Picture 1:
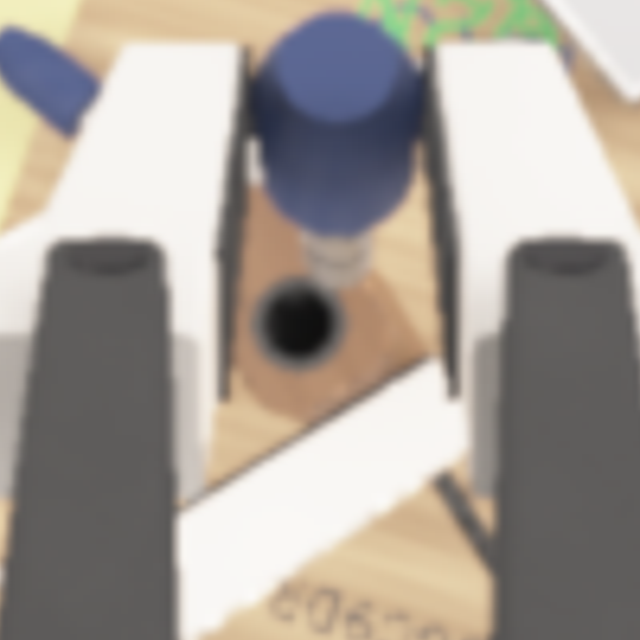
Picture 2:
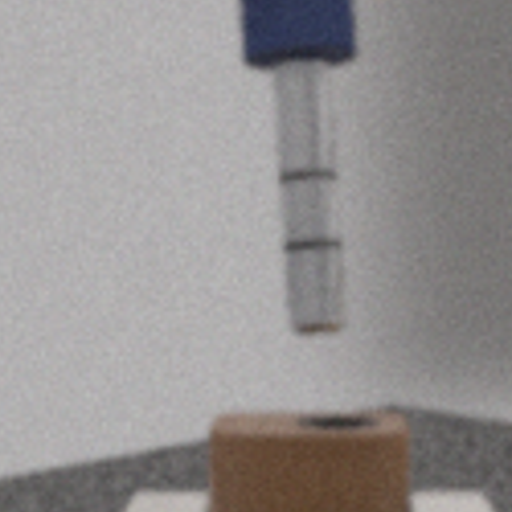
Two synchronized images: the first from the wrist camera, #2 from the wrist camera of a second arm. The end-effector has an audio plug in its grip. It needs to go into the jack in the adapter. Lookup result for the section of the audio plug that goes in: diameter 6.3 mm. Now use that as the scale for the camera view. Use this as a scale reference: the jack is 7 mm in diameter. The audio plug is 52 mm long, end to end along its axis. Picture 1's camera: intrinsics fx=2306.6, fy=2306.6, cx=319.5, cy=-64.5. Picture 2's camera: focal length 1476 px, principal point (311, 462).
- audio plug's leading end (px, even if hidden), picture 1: (338, 256)
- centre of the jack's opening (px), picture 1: (299, 323)
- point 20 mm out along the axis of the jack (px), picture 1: (270, 302)
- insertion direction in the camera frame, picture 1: [0.12, 0.25, 0.96]
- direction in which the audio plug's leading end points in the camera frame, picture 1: [0.01, 0.38, 0.92]
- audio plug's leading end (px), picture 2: (318, 333)
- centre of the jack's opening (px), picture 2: (338, 422)
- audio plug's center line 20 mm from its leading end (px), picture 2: (306, 151)
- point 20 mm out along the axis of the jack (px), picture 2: (338, 233)
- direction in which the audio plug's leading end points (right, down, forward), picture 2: [0.07, 1.00, 0.04]
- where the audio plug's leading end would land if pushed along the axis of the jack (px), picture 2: (318, 412)
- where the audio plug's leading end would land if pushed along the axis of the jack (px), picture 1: (348, 267)
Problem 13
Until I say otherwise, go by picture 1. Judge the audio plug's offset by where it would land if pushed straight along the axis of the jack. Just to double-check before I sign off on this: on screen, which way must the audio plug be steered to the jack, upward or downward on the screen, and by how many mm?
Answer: Downward, 5.1 mm
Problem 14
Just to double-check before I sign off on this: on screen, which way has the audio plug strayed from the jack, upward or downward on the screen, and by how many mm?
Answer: Upward, 5.1 mm
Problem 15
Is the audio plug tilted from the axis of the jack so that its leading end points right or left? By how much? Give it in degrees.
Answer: left, 6°
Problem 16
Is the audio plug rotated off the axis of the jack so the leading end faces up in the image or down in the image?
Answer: down
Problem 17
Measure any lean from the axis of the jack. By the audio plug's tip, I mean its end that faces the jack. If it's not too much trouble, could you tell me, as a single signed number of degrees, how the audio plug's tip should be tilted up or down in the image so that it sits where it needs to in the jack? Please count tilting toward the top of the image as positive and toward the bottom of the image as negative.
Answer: +8°
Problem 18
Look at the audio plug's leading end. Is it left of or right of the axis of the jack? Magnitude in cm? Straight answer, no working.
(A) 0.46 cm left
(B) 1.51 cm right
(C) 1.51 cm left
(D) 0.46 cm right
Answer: D
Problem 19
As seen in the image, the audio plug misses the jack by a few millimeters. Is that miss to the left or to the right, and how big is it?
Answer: To the right, 4.6 mm
